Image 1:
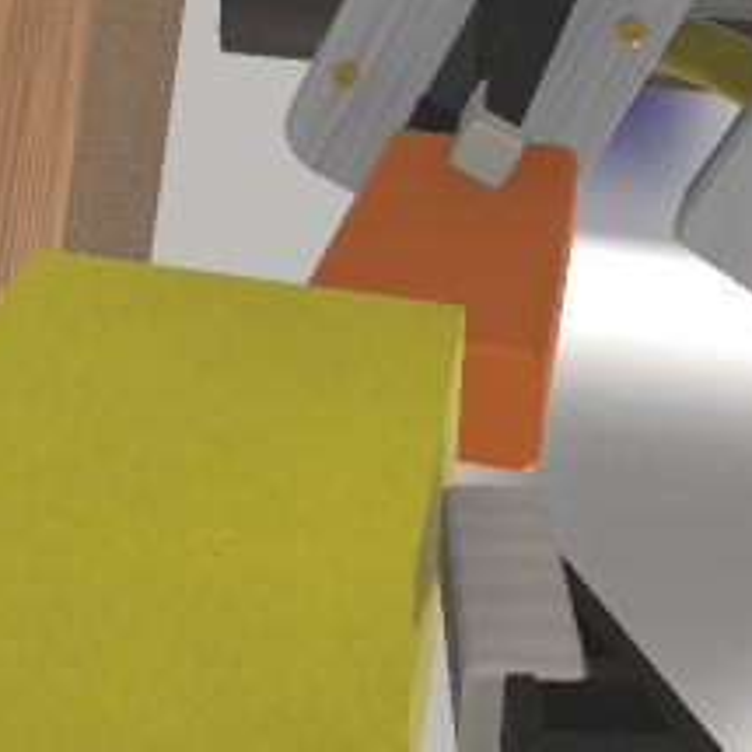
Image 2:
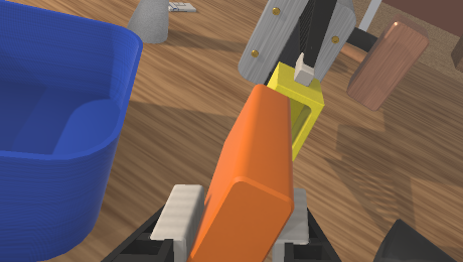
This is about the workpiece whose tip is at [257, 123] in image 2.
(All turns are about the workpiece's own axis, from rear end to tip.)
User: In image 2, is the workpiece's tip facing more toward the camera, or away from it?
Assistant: away

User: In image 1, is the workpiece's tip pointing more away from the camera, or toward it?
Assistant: toward

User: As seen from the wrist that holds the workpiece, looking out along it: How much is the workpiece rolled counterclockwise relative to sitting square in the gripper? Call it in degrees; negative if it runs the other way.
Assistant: -26

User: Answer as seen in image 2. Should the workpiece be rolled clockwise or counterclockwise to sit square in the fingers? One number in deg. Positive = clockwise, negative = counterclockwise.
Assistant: -26

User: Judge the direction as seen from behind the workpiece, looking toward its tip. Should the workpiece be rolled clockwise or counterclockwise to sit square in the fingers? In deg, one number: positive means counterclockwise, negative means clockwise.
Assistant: 26

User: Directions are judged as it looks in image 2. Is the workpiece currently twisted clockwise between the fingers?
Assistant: yes
